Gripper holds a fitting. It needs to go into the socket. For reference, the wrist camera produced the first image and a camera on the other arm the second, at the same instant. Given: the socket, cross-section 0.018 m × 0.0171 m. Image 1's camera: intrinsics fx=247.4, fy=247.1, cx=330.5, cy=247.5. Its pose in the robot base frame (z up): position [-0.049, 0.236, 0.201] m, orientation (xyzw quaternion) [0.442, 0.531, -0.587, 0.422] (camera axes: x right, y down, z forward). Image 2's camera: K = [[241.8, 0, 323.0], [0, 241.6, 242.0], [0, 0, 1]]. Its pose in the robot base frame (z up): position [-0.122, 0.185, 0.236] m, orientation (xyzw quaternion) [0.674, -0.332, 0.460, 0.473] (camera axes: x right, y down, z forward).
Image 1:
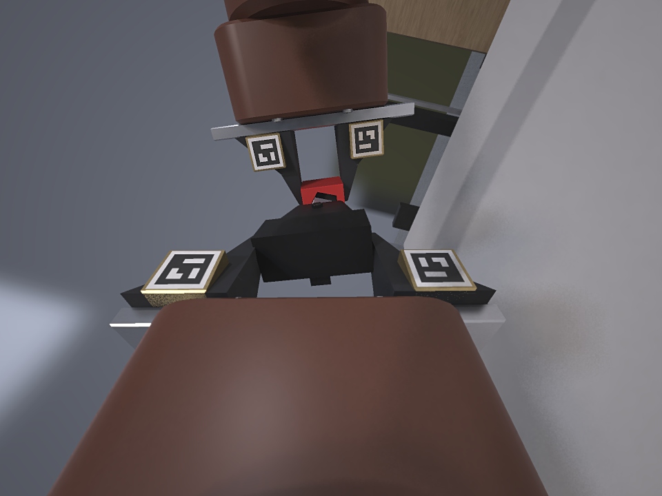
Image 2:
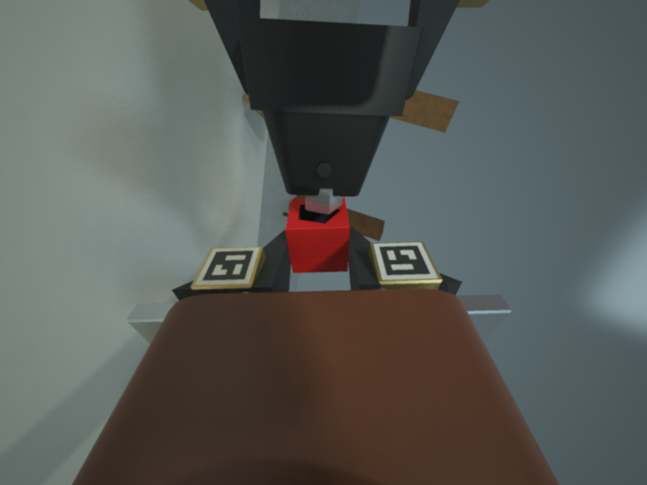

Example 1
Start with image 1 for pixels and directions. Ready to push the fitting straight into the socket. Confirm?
No. Tilt the fitting's back end 4° to the right, pivoting on its leading end. Shift the fitting 1.9 mm to the right. Then guide it straight in.

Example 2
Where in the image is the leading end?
(321, 209)

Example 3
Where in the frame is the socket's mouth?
(324, 206)

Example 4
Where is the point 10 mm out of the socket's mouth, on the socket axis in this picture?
(325, 211)

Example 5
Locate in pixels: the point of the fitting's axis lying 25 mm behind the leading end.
(318, 226)

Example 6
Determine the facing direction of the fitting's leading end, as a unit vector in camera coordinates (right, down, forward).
[0.02, -0.46, 0.89]

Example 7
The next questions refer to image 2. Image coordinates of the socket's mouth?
(317, 211)

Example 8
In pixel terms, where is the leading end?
(322, 204)

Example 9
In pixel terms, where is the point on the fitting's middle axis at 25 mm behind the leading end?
(324, 140)

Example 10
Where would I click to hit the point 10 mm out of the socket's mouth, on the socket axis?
(316, 189)

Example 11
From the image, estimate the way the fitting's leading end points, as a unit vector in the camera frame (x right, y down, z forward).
[-0.04, 0.78, 0.63]

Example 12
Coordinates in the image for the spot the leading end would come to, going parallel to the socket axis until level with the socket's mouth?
(322, 210)

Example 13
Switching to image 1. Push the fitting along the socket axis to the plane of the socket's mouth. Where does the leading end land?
(321, 208)
